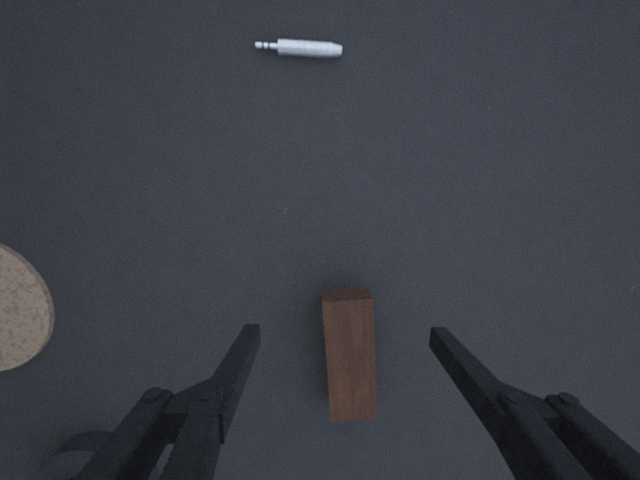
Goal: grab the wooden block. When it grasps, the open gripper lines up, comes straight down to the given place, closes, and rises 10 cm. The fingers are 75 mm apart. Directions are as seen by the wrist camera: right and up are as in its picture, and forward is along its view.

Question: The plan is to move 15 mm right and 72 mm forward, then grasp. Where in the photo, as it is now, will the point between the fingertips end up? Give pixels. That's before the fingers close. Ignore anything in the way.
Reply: (356, 300)

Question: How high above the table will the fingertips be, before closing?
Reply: 6 mm

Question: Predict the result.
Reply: It's held firmly, and lifts cleanly.

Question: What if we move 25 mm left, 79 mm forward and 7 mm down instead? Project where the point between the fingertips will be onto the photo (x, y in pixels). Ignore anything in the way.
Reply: (300, 307)

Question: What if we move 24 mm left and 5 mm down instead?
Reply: (291, 346)

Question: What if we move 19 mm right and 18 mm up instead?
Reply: (389, 295)

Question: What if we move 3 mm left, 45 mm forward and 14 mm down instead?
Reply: (333, 333)

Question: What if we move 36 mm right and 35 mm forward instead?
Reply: (402, 314)

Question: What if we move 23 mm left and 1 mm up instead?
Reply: (292, 333)

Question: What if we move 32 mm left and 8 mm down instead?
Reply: (273, 353)

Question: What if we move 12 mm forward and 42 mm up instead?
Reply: (343, 240)
